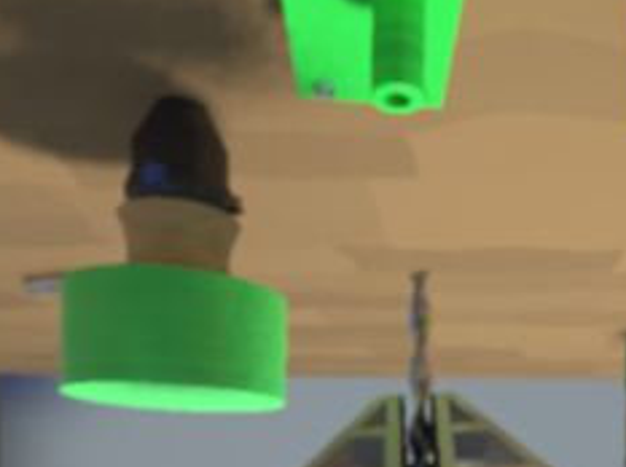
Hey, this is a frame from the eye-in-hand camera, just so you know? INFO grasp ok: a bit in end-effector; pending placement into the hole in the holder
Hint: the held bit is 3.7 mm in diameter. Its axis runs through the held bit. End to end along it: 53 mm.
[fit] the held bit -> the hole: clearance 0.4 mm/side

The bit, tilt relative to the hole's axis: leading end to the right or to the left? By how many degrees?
Left, 1°

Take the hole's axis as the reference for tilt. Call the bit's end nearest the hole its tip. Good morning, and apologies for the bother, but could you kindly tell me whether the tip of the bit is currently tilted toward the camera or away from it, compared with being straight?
Away

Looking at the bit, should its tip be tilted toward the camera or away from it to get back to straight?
toward

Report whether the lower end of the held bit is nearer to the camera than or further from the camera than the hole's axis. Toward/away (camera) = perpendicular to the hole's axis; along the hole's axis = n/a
Nearer

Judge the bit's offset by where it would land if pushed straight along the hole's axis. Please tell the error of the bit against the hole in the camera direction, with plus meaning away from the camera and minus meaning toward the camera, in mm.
-7 mm

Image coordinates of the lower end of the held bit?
x=420, y=273

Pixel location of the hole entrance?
x=397, y=100

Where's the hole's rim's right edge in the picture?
x=411, y=101

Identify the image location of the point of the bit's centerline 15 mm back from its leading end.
x=420, y=369

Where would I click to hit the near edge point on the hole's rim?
x=397, y=92

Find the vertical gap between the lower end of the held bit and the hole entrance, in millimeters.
29 mm

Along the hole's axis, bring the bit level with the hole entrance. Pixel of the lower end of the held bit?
x=424, y=76

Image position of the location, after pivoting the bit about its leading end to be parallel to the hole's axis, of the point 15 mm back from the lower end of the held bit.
x=417, y=372

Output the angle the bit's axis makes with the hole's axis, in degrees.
8°
